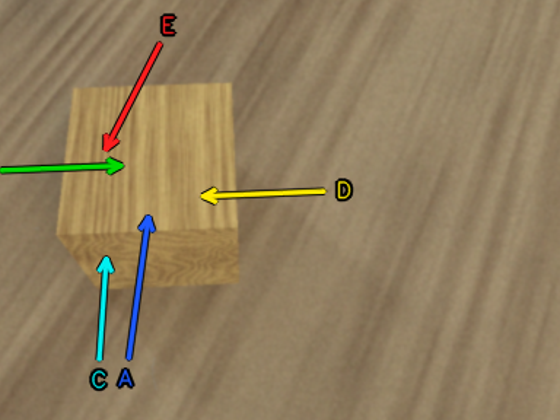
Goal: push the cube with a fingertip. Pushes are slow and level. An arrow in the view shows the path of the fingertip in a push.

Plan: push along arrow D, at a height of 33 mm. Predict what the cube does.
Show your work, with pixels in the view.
The push goes from (323, 191) to (203, 196).
In the view, it goes mostly left.
The center of mass is at (161, 191). Projected to the push's height, it's at (156, 175).
The push's line passes below the center of mass.
Pushing left, below the center of mass, turns it clockwise.
Answer: It slides, and turns clockwise by about 15° (seen from above).
